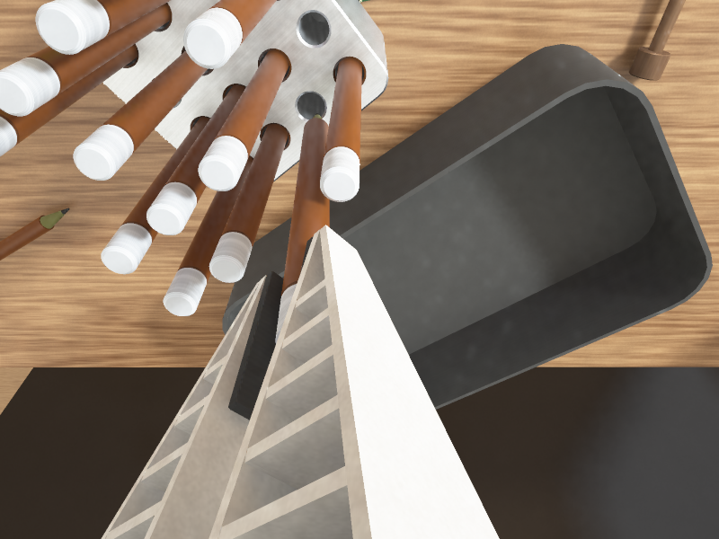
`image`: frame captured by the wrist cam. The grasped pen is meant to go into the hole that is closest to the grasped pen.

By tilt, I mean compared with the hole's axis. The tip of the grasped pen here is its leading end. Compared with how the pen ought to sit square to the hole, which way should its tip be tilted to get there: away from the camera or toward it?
Toward it
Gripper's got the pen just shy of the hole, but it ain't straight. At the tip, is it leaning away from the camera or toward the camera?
Away
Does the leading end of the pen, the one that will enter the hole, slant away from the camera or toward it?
away
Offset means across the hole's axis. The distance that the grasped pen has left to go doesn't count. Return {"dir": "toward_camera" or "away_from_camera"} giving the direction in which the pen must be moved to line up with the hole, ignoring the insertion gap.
{"dir": "toward_camera"}
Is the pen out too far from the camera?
Yes
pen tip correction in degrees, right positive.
2.5
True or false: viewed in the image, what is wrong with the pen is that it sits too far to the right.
True
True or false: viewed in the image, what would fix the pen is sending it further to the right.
False
